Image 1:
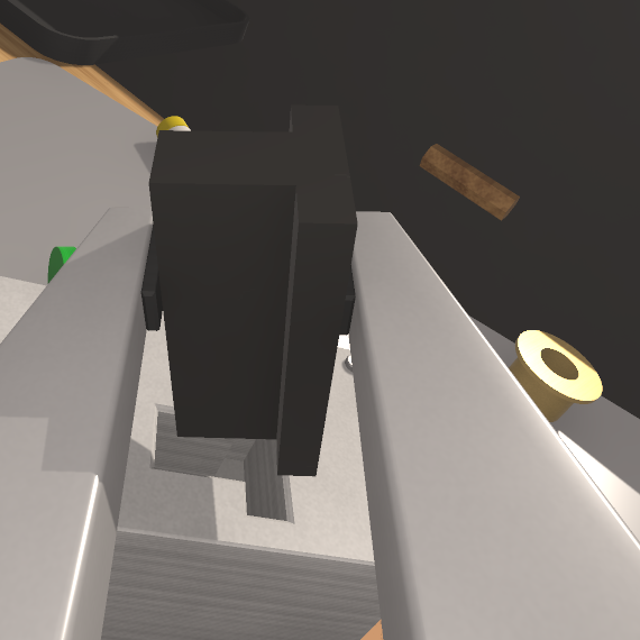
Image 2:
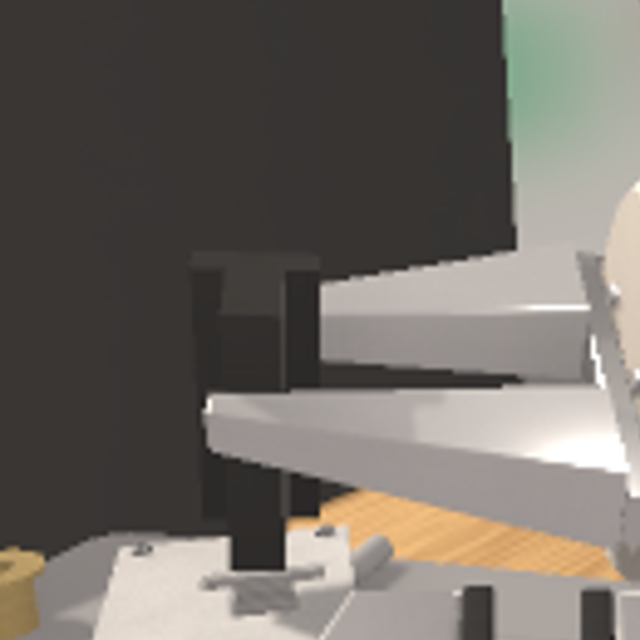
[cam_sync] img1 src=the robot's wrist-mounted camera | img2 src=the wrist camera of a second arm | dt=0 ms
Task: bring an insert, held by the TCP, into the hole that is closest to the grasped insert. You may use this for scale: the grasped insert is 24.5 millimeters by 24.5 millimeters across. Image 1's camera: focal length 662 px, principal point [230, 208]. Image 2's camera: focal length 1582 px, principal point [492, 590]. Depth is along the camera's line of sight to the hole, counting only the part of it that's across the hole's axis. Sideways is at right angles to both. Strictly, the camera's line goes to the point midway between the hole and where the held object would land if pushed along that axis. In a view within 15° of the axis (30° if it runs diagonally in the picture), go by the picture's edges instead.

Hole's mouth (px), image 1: [221, 445]
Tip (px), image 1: [245, 411]
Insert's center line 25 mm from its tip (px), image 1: [247, 325]
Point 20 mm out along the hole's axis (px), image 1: [255, 381]
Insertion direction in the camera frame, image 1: [-0.31, 0.78, 0.55]
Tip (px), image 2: [259, 535]
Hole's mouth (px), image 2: [264, 591]
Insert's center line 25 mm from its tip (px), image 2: [257, 435]
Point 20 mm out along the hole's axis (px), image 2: [253, 501]
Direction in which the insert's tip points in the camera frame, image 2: [-0.07, 0.78, 0.62]
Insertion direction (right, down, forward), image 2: [0.07, 0.93, 0.35]
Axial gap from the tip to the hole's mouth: 12.2 mm
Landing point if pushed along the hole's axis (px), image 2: [266, 589]
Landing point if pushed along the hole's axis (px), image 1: [225, 448]
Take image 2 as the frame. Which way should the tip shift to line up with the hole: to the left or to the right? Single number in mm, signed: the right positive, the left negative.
-0.5
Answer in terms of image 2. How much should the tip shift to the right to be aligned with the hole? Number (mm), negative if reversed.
-0.5
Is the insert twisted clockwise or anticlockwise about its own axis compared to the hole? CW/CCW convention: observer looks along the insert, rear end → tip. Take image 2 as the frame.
Clockwise
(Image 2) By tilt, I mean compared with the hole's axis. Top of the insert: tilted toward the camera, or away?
Toward
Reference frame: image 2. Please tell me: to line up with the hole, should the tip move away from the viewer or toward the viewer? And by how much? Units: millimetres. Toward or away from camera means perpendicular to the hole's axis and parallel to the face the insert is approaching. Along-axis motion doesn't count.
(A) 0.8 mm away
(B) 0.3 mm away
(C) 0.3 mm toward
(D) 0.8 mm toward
D
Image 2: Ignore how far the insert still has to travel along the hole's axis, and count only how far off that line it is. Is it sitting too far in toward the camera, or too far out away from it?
Too far out away from it
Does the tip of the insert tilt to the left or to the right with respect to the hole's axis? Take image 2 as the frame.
Left
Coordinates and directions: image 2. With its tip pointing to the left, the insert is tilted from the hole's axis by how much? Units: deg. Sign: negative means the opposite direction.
4.5
